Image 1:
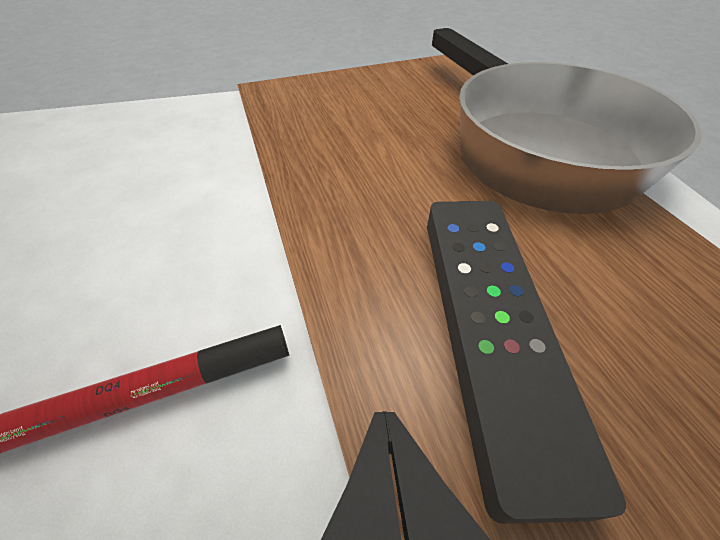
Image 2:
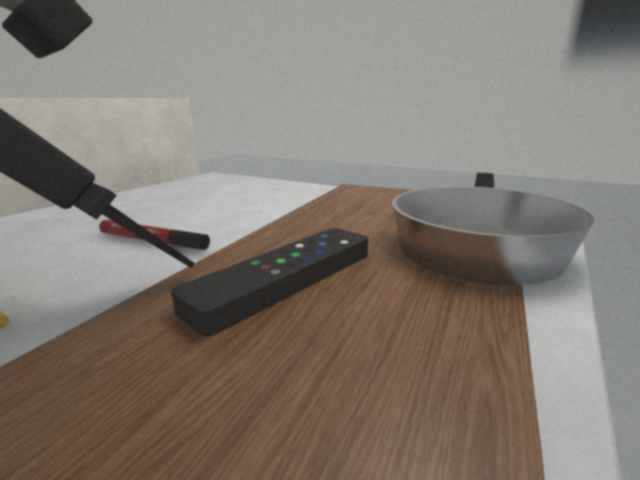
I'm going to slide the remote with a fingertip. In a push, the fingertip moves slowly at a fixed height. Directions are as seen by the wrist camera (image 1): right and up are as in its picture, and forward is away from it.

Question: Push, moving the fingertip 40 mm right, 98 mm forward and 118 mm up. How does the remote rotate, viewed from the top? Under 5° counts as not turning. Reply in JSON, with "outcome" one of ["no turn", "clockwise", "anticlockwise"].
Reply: {"outcome": "no turn"}

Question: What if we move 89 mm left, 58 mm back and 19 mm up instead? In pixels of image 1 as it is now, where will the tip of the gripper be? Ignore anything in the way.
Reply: (61, 437)

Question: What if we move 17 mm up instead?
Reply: (384, 377)

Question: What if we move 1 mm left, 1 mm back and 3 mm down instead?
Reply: (382, 423)

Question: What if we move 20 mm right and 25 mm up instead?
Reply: (431, 358)

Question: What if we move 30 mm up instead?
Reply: (384, 347)

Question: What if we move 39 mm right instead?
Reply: (476, 416)

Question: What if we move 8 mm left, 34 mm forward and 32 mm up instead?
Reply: (365, 328)
